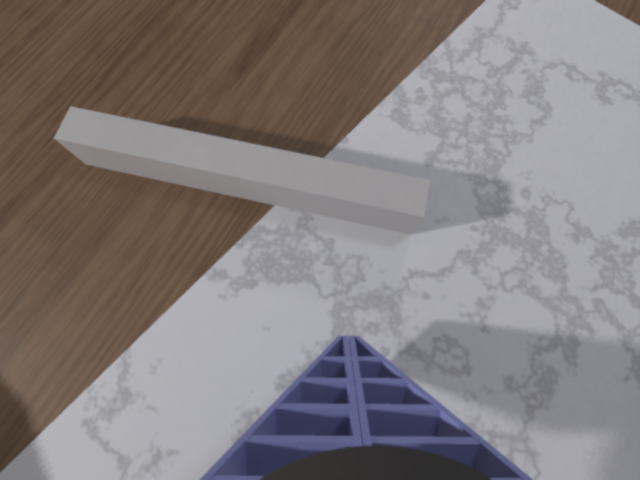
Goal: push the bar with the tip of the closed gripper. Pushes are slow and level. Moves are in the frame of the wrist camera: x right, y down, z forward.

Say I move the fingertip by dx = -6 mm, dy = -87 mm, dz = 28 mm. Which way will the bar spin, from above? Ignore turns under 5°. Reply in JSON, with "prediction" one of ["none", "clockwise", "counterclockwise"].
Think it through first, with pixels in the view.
The push goes from (347, 356) to (330, 139).
In the view, it goes mostly up.
The center of mass is at (243, 171). Projected to the push's height, it's at (241, 167).
The push's line passes right of the center of mass.
Pushing up, right of the center of mass, turns it counterclockwise.
Answer: {"prediction": "counterclockwise"}

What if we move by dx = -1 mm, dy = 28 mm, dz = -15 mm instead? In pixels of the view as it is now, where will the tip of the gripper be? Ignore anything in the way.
(349, 459)

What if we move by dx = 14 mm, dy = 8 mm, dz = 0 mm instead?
(386, 378)
